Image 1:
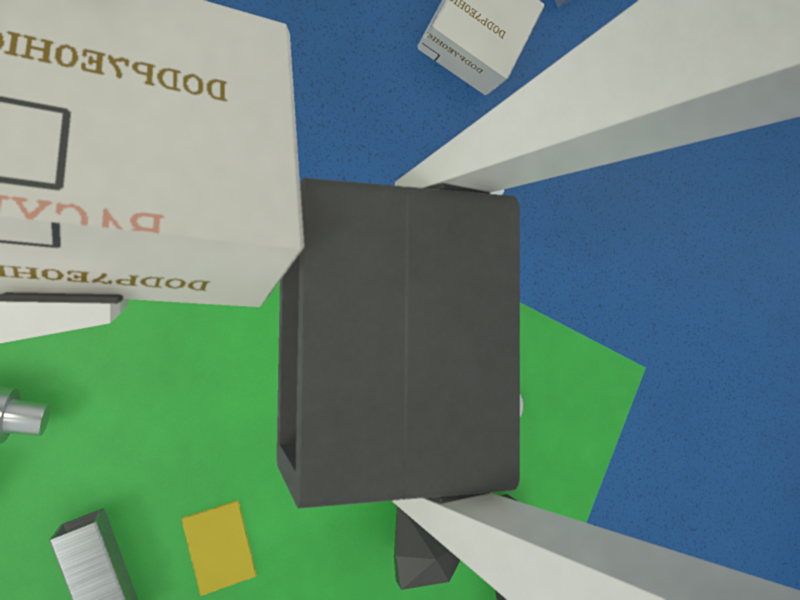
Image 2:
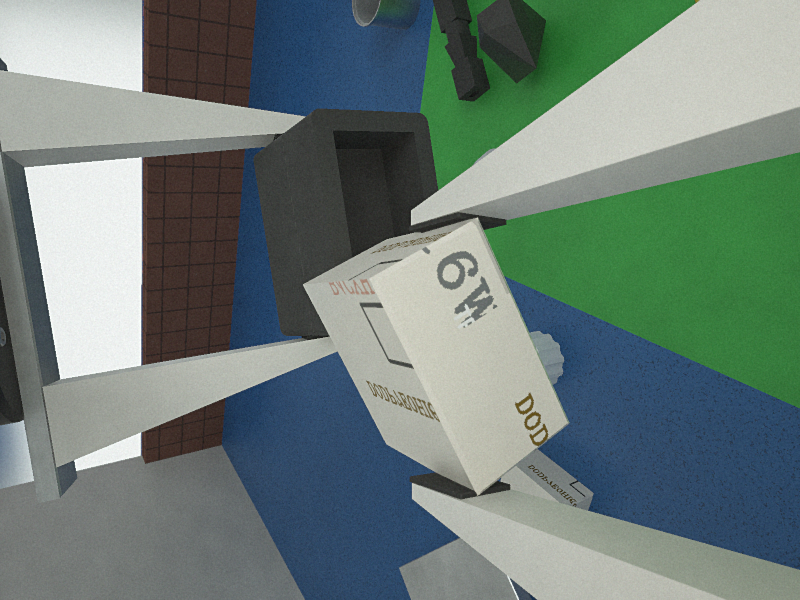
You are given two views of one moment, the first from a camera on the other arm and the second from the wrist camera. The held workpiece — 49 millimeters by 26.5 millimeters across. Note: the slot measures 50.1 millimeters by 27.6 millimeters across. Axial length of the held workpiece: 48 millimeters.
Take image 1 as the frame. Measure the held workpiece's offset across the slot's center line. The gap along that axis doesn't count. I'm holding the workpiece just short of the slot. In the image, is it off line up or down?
up
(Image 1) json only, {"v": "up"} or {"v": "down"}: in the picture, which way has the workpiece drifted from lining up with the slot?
{"v": "up"}
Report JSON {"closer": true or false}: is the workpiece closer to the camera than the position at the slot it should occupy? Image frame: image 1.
{"closer": true}
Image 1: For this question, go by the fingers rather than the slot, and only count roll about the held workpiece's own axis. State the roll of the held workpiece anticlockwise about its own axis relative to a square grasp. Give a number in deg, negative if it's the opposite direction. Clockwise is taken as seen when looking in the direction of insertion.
30
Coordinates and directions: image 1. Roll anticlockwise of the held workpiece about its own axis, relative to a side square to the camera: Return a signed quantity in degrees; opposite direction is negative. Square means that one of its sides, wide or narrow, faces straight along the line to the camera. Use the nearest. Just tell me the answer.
36
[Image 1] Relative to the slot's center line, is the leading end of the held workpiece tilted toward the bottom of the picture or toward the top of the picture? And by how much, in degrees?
3 degrees down
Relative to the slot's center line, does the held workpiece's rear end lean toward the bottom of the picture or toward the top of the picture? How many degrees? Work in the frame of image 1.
3 degrees up
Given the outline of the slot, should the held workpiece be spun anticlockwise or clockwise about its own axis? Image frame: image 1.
clockwise
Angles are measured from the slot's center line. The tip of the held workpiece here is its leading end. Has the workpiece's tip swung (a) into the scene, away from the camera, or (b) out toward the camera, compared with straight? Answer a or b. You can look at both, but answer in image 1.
a
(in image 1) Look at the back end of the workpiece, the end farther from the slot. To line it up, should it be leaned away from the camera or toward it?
Away
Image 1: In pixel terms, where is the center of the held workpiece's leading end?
(277, 168)
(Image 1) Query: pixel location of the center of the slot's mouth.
(288, 338)
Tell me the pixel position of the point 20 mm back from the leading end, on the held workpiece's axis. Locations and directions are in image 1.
(170, 150)
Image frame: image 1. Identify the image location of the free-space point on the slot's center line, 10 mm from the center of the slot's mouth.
(240, 338)
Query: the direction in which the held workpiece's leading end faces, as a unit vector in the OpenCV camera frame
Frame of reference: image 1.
[0.89, 0.07, 0.46]
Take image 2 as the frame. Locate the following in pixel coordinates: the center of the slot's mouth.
(388, 218)
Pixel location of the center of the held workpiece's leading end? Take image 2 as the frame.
(385, 341)
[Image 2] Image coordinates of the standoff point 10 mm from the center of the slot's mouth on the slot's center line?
(408, 211)
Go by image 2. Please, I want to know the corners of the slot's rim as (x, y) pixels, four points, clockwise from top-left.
(332, 130), (414, 132), (439, 297), (360, 311)
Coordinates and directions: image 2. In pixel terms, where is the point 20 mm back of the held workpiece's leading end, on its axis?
(417, 346)
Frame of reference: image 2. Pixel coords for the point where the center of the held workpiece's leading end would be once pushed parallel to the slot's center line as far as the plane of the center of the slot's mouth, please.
(377, 341)
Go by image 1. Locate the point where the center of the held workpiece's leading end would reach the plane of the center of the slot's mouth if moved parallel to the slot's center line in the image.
(298, 170)
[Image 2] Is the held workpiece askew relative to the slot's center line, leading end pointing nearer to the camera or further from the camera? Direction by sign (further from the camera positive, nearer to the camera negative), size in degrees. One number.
10
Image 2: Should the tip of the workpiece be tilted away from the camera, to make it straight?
No
